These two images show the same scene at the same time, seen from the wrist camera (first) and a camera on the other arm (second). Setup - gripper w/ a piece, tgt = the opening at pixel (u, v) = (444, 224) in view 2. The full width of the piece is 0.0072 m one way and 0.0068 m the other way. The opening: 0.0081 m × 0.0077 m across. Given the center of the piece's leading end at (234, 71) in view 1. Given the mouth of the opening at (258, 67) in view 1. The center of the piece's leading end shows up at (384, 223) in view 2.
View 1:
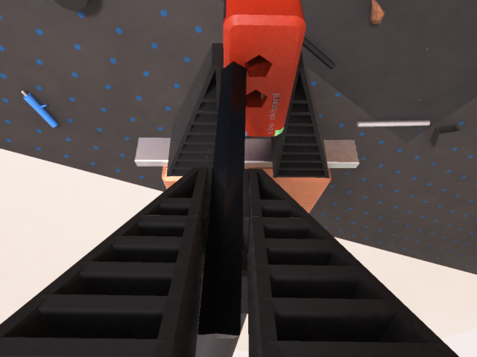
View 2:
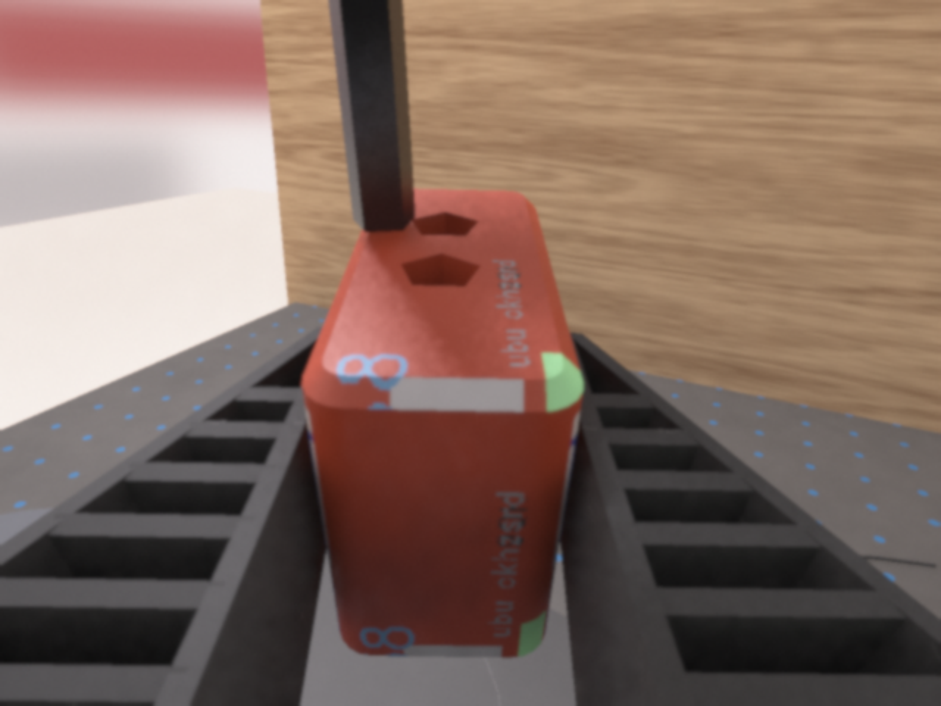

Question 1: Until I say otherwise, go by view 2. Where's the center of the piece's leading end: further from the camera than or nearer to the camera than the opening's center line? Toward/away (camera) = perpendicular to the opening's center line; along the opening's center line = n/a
nearer
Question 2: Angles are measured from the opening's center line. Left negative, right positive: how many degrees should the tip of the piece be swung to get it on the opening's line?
-2°
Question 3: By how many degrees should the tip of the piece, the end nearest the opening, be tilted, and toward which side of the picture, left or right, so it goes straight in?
2° to the left
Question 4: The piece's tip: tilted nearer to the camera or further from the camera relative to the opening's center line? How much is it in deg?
nearer, 2°
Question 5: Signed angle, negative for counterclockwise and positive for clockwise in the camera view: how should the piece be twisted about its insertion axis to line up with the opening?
6°
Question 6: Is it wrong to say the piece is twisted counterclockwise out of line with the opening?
No
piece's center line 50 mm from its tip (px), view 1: (225, 230)
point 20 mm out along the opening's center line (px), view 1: (261, 119)
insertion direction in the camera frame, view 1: [-0.01, -0.85, 0.53]
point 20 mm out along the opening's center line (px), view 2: (445, 29)
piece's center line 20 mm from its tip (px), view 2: (367, 23)
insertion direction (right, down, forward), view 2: [-0.03, 0.84, 0.54]
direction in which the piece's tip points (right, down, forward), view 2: [0.01, 0.85, 0.52]
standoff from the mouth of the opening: 0.5 mm
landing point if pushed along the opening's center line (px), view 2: (384, 227)
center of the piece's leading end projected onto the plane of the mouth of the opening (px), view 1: (234, 70)
